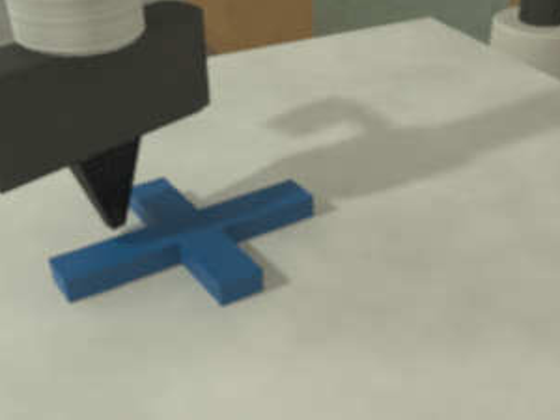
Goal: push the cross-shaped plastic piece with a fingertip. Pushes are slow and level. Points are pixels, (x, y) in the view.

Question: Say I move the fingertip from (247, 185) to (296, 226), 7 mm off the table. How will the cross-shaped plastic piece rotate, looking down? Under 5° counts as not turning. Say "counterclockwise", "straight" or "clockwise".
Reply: clockwise
